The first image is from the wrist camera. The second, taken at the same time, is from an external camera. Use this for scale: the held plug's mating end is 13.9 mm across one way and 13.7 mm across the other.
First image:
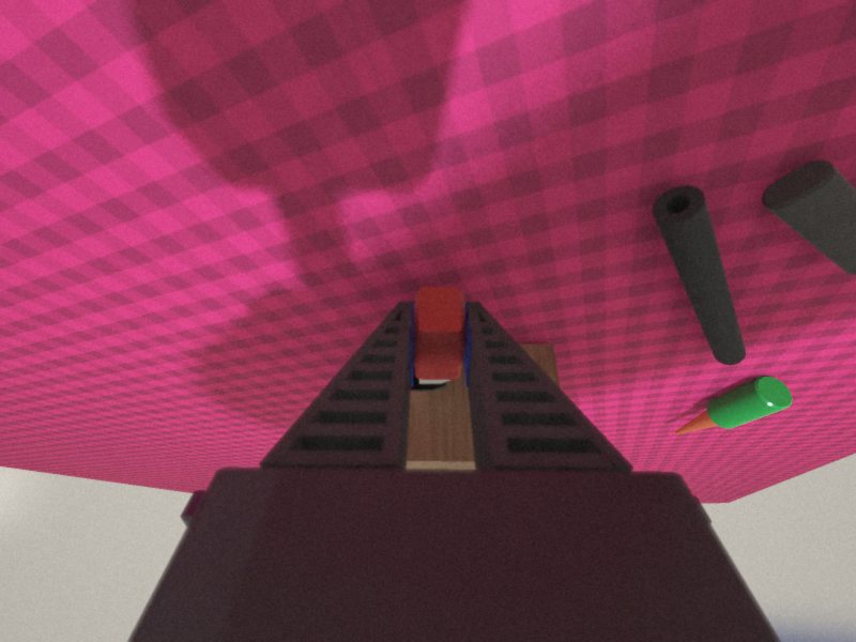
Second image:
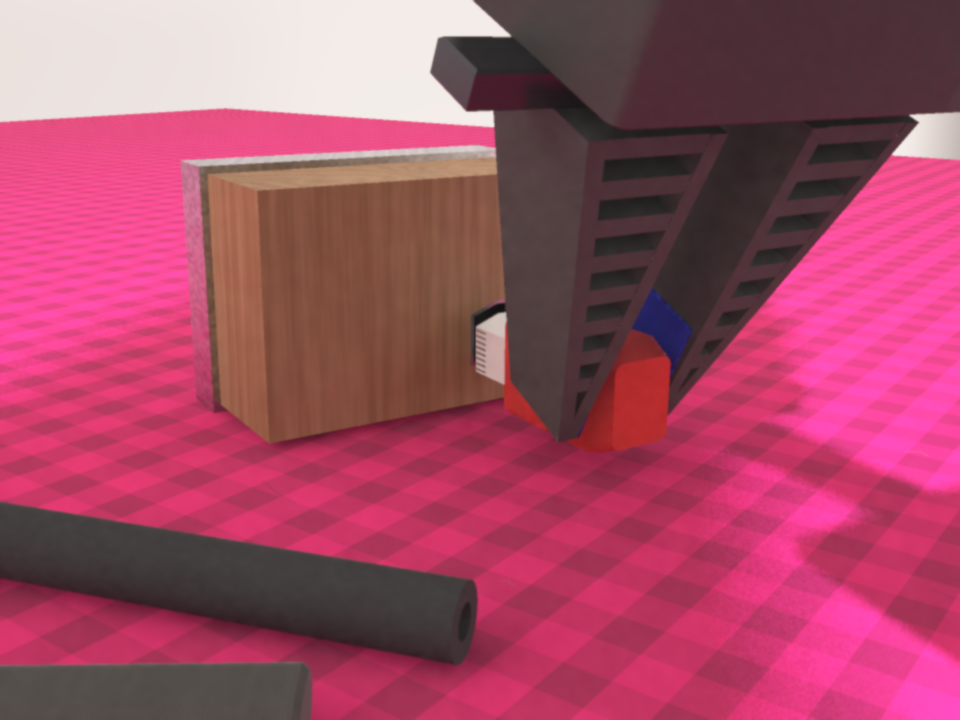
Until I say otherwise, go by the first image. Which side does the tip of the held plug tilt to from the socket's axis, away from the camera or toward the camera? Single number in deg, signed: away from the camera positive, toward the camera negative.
0

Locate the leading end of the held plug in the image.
(436,367)

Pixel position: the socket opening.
(427,373)

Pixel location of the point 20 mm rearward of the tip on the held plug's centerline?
(438,345)

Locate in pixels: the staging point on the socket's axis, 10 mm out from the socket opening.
(427,363)

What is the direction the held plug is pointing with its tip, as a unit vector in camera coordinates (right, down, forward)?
[0.00, 0.51, 0.86]

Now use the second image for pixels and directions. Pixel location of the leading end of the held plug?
(502,344)

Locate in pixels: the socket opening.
(501,335)

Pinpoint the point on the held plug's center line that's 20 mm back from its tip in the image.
(558,367)

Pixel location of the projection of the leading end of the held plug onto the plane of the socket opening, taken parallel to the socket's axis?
(486,337)

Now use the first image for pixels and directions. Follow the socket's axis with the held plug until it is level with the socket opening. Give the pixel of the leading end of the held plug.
(436,373)
